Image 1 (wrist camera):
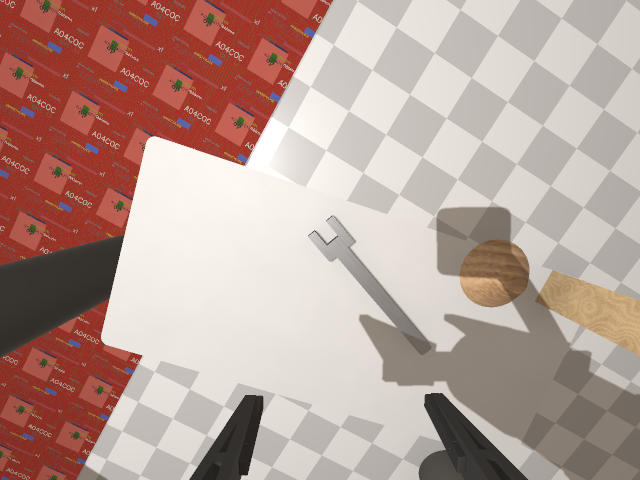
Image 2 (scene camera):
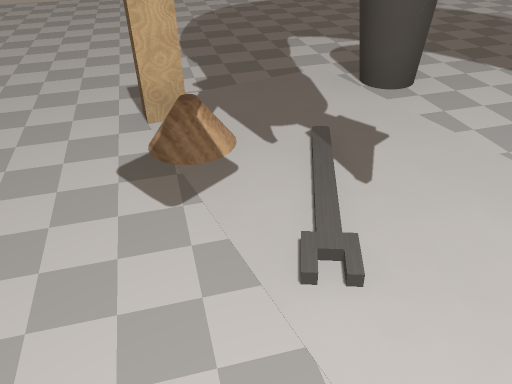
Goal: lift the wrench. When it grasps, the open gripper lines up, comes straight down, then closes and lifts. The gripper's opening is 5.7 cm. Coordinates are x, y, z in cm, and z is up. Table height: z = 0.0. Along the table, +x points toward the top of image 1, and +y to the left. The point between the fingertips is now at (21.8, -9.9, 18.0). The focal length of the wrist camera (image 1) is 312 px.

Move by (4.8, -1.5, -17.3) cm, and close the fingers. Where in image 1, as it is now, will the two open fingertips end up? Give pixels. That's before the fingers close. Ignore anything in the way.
(311, 217) and (376, 217)

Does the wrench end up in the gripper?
No.
